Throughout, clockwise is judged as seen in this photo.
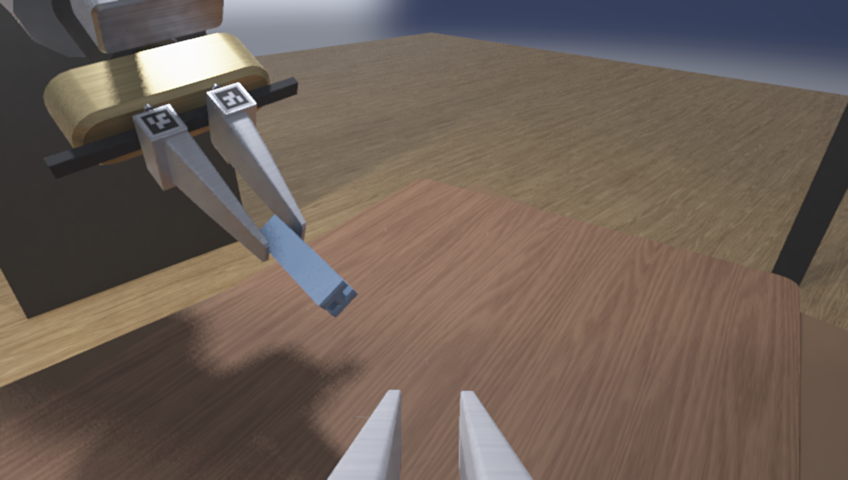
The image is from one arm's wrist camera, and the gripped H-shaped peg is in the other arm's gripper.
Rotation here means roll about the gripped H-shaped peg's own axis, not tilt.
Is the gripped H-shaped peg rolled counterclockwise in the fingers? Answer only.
yes
